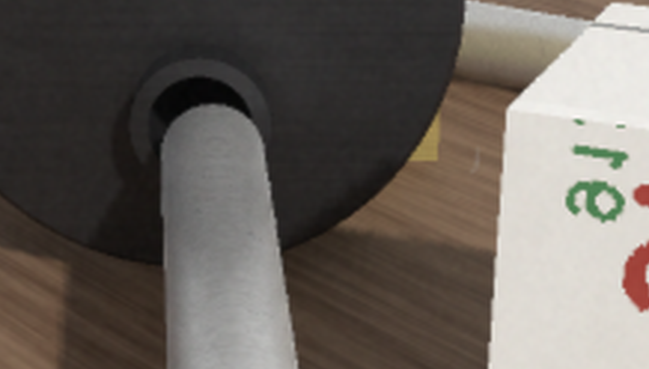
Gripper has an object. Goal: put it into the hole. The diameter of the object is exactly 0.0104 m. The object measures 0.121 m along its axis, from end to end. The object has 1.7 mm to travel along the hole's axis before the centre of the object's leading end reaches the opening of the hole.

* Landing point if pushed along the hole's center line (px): (213, 148)
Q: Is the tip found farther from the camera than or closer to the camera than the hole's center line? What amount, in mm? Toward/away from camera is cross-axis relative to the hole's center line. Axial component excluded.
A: Farther, 2.0 mm
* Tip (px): (212, 154)
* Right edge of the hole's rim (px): (253, 133)
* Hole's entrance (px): (200, 128)
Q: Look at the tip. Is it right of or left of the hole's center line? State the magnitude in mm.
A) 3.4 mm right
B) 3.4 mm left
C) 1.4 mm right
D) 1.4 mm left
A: C
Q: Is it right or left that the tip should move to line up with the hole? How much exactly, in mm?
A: Left, 1.4 mm
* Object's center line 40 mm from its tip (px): (228, 324)
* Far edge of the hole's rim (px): (196, 178)
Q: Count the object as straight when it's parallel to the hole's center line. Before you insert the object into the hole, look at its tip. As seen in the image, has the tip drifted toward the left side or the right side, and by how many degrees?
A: The left side, 3.4 degrees
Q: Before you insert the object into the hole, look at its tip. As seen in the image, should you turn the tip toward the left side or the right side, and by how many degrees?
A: The right side, 3.4 degrees
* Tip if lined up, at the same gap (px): (199, 134)
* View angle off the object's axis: 20.4 deg
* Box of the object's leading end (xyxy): [161, 105, 263, 202]
